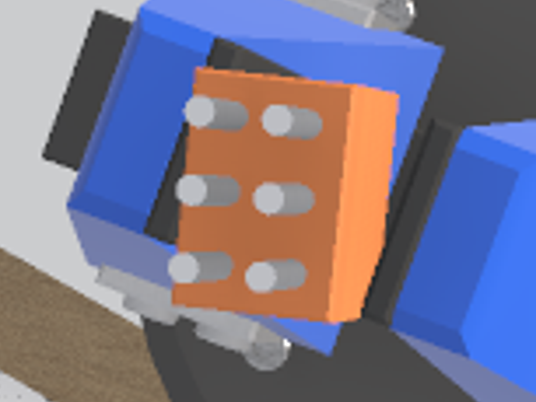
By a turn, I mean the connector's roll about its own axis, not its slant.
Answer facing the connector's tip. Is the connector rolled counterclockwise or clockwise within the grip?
counterclockwise
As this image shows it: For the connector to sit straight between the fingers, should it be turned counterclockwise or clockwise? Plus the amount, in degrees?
clockwise, 14 degrees
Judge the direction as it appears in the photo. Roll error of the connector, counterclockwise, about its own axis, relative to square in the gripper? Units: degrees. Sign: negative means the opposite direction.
14
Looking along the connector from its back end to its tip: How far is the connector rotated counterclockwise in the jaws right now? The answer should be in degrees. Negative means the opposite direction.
-14
